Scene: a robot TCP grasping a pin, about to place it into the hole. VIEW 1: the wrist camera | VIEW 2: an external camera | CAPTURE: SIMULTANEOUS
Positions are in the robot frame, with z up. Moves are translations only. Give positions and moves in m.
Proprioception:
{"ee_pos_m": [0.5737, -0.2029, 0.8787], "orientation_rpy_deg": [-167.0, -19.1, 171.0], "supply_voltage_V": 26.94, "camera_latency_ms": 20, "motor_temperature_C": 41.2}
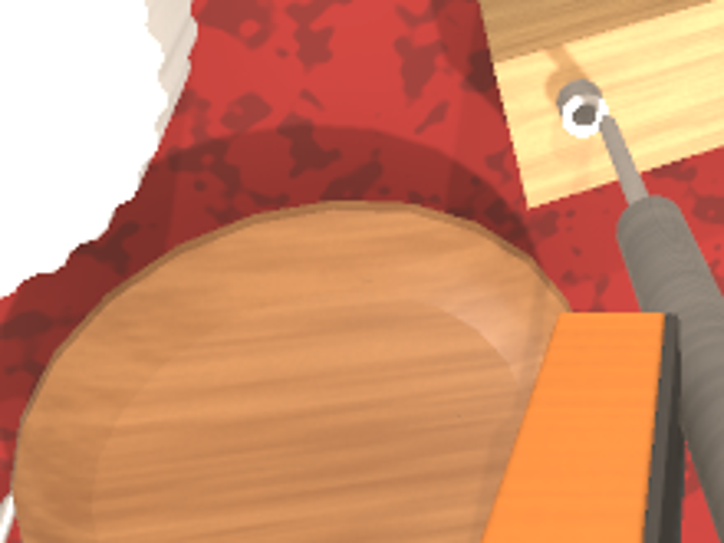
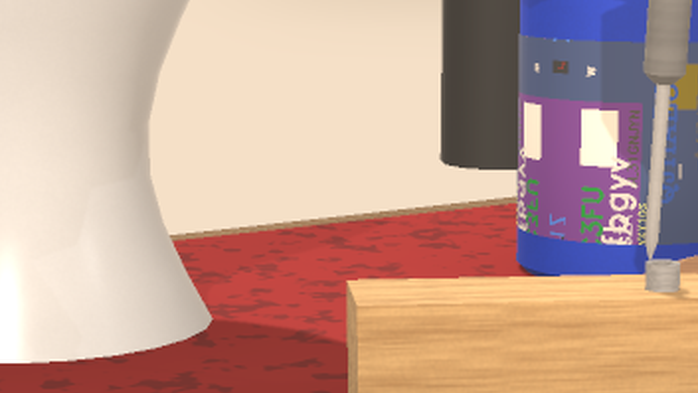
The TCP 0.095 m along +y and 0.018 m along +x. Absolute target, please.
[0.5917, -0.1079, 0.8787]
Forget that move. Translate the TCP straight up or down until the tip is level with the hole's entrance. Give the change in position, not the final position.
[0.0000, 0.0000, -0.0004]
